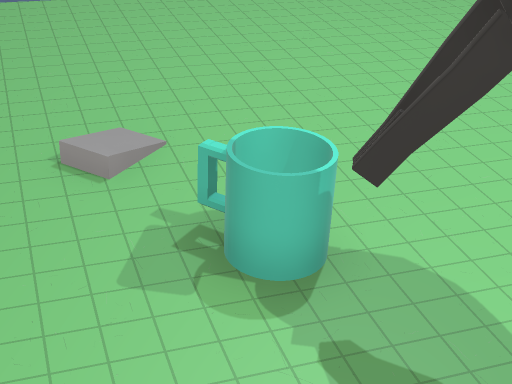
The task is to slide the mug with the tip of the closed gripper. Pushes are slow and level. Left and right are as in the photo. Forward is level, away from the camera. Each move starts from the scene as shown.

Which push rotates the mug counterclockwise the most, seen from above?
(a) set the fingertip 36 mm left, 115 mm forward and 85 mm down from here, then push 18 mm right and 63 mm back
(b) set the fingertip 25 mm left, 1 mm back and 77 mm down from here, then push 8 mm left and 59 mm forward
(b)

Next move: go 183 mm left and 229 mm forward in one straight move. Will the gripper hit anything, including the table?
No

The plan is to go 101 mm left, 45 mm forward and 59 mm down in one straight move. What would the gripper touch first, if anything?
The mug

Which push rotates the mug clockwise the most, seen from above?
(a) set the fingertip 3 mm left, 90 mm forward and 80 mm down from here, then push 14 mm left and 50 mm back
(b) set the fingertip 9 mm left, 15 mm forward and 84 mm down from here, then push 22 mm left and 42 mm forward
(a)

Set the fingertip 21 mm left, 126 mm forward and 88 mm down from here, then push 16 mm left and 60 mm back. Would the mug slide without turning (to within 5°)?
No

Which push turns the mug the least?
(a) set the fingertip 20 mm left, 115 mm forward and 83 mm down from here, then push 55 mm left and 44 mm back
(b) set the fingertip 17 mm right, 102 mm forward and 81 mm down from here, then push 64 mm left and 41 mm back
(b)
